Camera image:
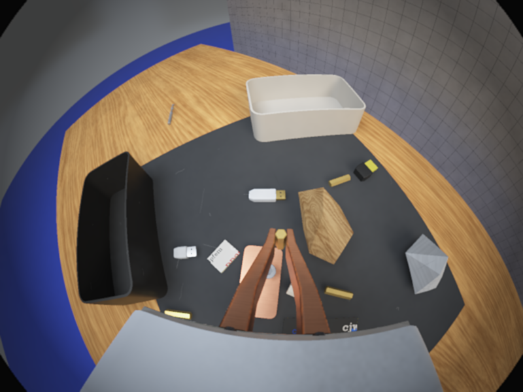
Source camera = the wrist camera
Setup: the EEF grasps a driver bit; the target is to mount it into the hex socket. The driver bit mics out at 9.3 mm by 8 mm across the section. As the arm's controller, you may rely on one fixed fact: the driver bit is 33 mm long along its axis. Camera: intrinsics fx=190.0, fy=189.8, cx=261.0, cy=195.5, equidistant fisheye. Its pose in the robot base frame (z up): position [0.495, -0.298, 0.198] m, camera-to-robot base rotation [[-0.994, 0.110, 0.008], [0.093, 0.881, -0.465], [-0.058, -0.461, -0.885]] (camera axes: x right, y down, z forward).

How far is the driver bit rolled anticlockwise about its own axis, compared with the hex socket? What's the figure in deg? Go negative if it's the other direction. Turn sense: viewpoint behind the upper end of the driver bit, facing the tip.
2
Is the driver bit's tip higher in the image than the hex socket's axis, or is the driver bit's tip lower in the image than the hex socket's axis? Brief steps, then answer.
Tip at (280, 245), hex socket at (268, 270)
Gap along the axis ≈ 24.5 mm
Pushed straight in, it lands at (279, 250)
Its miss has a component of 20.2 px toward the top of the picture
Scale that way ≈ 0.93 px/mm
Offset = 20.2 / 0.93 = 21.7 mm
Answer: Higher
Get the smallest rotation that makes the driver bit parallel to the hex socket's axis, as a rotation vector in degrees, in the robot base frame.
[-4, -1, 0]
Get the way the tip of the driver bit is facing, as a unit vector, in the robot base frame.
[-0.02, 0.06, -1.00]
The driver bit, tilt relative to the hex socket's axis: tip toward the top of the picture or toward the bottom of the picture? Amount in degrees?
4° down
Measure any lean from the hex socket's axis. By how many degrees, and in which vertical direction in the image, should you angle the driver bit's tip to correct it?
4° up
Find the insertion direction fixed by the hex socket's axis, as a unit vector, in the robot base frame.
[0.00, 0.00, -1.00]
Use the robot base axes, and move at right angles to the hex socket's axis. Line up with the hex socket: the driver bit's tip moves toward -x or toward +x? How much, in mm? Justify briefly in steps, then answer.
Move to the right ≈ -12.4 mm, along [-1.00, 0.09, 0.00]
Move toward the bottom of the picture ≈ 21.8 mm, along [0.09, 1.00, 0.00]
x: -12.4 × -1.0 + 21.8 × 0.09 = 14.4 mm
Answer: 14.4 mm +x
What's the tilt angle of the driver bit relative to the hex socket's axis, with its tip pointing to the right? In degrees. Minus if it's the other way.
1
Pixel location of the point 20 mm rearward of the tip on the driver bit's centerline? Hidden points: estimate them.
(280, 239)
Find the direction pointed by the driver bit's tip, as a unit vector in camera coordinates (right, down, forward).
[0.08, 0.52, 0.85]
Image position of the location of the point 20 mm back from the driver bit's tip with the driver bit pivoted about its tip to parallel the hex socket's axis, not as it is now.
(281, 240)
